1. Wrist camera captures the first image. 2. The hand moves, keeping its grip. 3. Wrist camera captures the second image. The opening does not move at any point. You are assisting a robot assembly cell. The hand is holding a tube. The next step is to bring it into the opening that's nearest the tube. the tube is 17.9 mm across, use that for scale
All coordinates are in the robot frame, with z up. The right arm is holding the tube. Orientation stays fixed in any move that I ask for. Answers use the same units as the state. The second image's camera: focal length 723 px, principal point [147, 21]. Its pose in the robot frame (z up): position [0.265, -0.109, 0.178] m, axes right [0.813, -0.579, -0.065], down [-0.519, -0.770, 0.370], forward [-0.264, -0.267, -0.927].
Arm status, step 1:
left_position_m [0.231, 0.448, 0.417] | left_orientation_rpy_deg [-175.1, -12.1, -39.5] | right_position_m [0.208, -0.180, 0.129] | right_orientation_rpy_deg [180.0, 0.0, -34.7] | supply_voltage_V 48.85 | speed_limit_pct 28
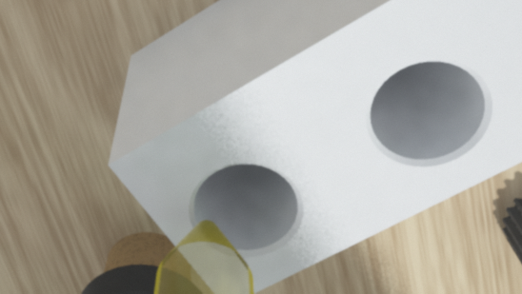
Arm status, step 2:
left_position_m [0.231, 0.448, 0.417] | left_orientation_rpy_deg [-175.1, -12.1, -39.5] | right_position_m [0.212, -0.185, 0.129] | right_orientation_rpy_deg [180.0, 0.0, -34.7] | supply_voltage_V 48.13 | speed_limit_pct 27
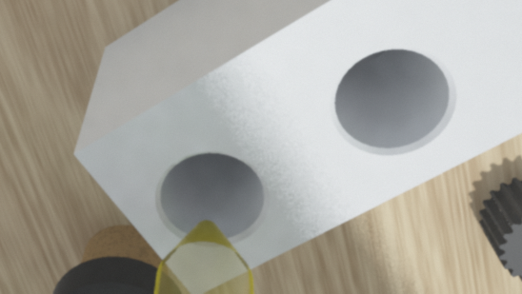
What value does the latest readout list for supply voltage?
48.13 V
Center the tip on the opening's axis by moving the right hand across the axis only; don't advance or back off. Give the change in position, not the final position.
[0.004, 0.004, 0.000]
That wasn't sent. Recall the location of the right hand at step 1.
[0.208, -0.180, 0.129]
